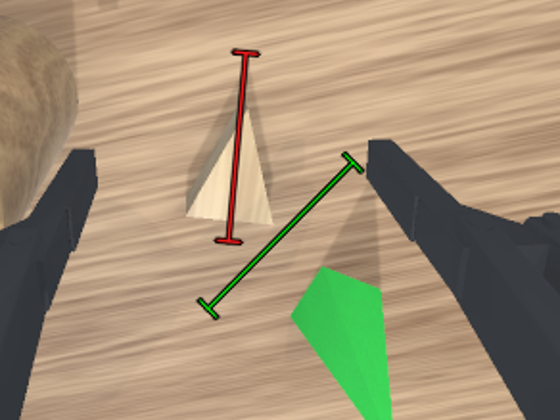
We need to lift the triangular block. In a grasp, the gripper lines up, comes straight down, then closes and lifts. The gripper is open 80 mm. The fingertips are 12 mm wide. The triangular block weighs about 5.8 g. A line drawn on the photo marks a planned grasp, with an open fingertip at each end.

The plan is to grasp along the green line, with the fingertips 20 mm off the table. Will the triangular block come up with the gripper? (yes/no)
no
